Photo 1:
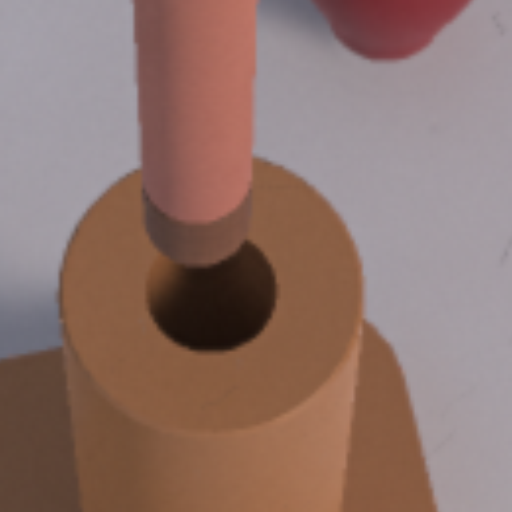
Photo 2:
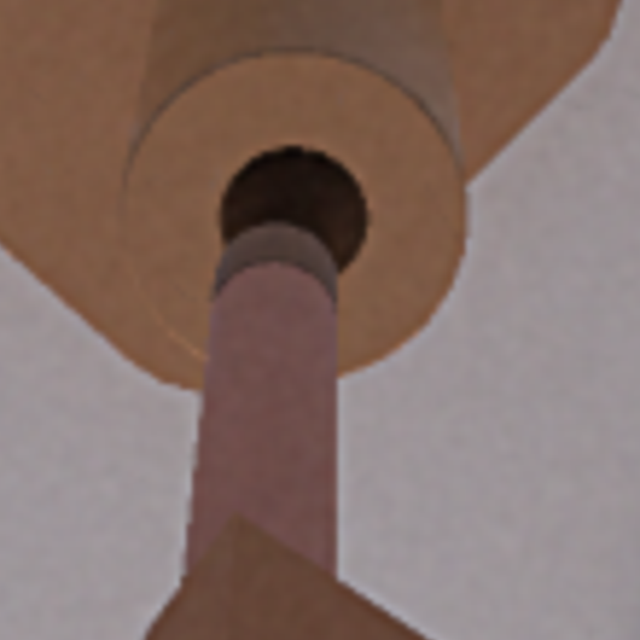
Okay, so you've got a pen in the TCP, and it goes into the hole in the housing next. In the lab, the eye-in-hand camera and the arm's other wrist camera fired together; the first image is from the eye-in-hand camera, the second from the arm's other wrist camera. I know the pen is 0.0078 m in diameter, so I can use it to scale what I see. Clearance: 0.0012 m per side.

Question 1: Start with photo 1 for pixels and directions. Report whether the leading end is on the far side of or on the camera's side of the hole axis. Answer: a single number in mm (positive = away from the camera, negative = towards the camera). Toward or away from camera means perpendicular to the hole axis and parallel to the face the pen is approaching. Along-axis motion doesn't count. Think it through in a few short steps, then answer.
Photo 1: leading end at x=197, y=220, hole at x=211, y=291
Photo 2: leading end at x=276, y=278, hole at x=293, y=218
Let g be the gap along the axis, d the offset away from photo 1's camera, and s the offset to the right in photo 1
s ≈ -1.0 mm
In photo 1 it looks 5.1 mm out along the axis: 0.35 g + 0.94 d = 5.1
In photo 2 it looks 3.8 mm out along the axis: 0.28 g - 0.57 d + 0.77 s = 3.8
Solving: g = 15.6 mm, d = -0.4 mm
Answer: -0.4
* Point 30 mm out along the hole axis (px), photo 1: x=211, y=137
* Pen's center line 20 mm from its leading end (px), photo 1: x=196, y=111
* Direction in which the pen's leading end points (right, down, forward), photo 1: [0.00, 0.26, 0.97]
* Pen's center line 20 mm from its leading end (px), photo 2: x=270, y=378
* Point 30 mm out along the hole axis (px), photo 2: x=288, y=357
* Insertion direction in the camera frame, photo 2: [0.00, -0.31, 0.95]
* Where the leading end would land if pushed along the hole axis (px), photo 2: x=279, y=210
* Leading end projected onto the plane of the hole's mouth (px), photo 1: x=198, y=296
